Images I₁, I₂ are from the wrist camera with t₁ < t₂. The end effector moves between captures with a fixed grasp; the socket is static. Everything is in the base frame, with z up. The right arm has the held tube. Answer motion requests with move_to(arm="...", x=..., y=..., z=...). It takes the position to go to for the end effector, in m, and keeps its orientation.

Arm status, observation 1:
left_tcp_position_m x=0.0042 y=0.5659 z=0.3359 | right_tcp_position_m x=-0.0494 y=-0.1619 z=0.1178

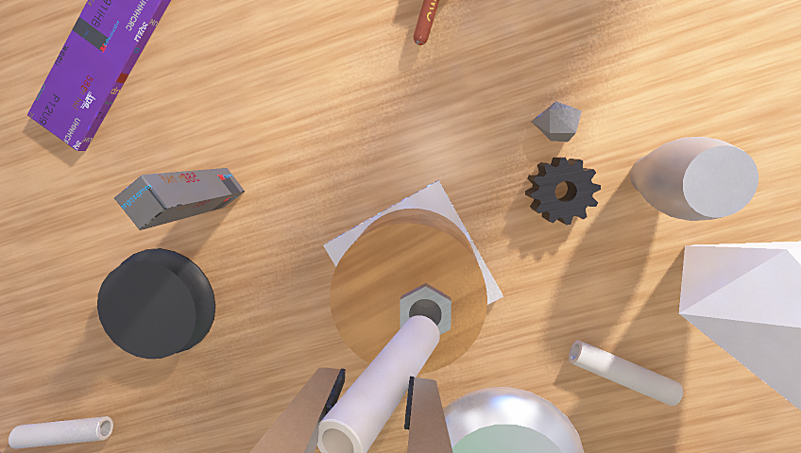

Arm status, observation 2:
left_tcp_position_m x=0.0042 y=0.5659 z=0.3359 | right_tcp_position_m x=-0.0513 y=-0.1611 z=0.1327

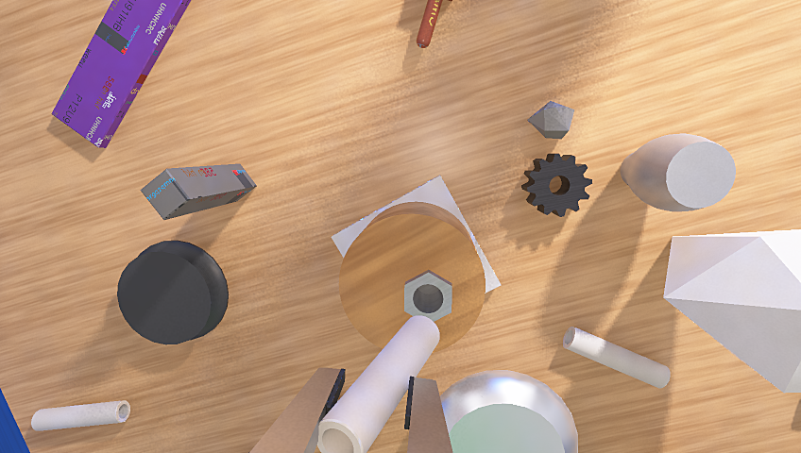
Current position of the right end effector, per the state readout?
x=-0.0513 y=-0.1611 z=0.1327
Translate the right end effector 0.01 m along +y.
move_to(arm="right", x=-0.0513, y=-0.1511, z=0.1327)
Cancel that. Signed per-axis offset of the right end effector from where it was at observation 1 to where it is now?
x=-0.0019 y=0.0008 z=0.0149
